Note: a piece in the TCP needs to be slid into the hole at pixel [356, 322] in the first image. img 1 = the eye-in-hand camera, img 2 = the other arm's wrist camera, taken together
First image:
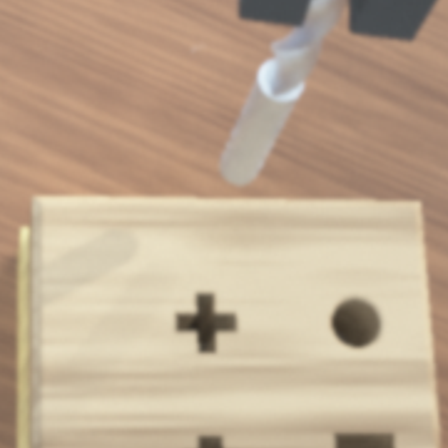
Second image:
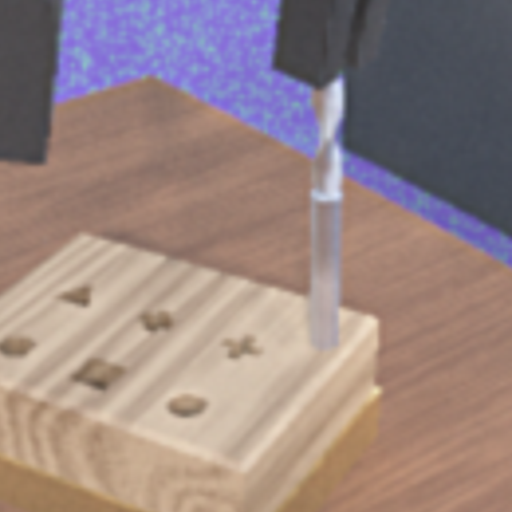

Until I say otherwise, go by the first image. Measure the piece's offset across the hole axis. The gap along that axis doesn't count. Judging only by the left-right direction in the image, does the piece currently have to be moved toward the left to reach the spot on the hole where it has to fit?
No
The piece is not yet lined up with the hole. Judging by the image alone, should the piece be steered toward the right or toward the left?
Toward the right
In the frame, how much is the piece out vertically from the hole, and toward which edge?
22 mm, toward the top edge
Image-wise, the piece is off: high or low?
High
